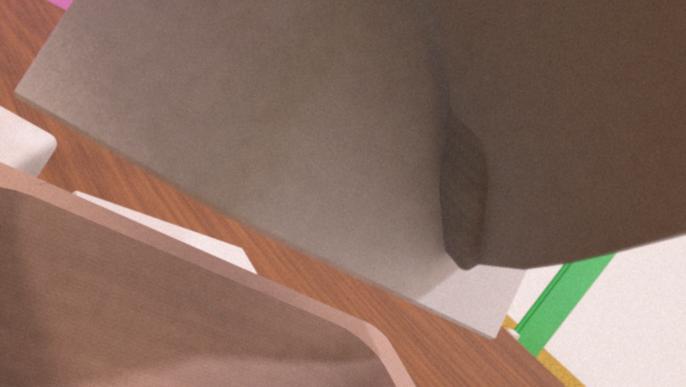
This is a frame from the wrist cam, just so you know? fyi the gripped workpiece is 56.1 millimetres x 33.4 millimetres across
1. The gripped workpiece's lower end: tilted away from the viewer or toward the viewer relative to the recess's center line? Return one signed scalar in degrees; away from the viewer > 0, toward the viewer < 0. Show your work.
If it were straight, the gripped workpiece would be seen about 74° from end-on
It's seen about 89° from end-on
Its top leans 89 - 74 = 15° away from the viewer, so its lower end points toward the viewer
So: -15
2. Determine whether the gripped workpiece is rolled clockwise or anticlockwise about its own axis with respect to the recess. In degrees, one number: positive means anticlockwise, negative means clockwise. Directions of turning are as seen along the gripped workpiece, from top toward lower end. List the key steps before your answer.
Across its lower end, its midline runs from (212, 193) to (415, 305)
Matched to the recess, that would run from (254, 214) to (370, 283)
So it's rolled about 25° anticlockwise
So: 25
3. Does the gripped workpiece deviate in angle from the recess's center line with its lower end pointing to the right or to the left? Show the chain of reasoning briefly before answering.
Lower end at (300, 241)
30 mm back along its center line: (421, 17)
If it were straight, that would be at (457, 18)
The difference has a component of 32.2 px to the left
At about 8.84 px/mm, that's 32.2 / 8.84 = 3.6 mm
Its top leans asin(3.6 / 30) = 7° that way, so its lower end points to the right
So: Right
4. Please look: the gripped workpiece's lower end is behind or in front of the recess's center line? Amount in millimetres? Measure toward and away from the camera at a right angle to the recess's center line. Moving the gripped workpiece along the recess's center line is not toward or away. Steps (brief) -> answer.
Lower end at (300, 241), recess at (223, 358)
Gap along the axis ≈ 16.6 mm
Pushed straight in, it lands at (219, 356)
Its miss has a component of 1.3 px toward the viewer
Scale that way ≈ 4.52 px/mm
Offset = 1.3 / 4.52 = 0.3 mm
So: In front, 0.3 mm
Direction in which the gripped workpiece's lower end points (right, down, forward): [-0.46, 0.88, -0.15]
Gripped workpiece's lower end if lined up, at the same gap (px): (304, 243)
